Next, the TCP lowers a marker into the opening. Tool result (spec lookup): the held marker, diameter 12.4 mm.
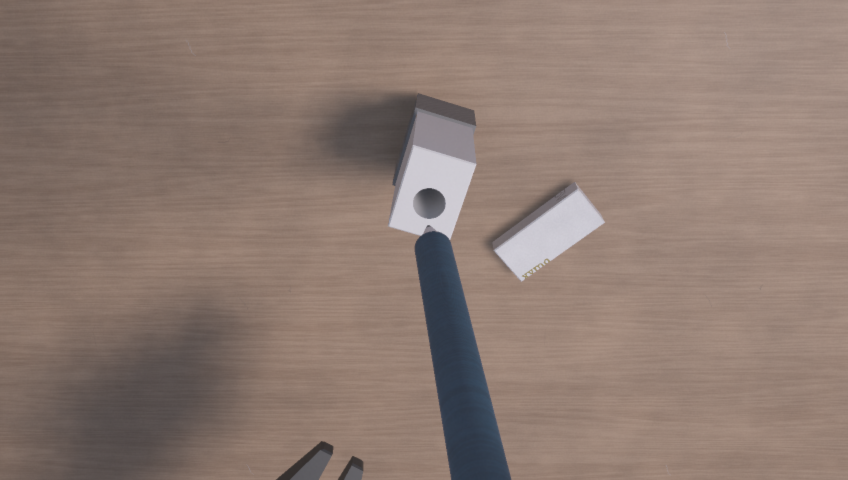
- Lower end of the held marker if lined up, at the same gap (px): [427, 236]
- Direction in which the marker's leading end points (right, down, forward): [-0.09, -0.46, 0.89]
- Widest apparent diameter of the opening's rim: 33 px
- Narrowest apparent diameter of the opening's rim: 31 px
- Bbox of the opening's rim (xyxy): [412, 188, 445, 218]
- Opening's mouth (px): [429, 203]
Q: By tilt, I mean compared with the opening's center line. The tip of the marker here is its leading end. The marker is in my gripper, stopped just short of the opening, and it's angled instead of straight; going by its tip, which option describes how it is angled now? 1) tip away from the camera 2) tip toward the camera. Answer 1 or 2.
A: 2
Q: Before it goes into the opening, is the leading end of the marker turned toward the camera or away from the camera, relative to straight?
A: toward
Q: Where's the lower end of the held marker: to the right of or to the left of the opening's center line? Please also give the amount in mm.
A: Right, 0.2 mm
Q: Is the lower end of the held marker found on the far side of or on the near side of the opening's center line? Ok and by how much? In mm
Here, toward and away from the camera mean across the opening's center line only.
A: Near side, 3.9 mm
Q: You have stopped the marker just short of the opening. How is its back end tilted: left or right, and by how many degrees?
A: Right, 7°
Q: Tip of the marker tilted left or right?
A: Left
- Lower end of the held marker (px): [428, 226]
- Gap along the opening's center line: 32.2 mm
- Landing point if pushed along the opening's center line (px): [430, 194]
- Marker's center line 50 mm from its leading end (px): [444, 301]
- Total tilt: 7 deg
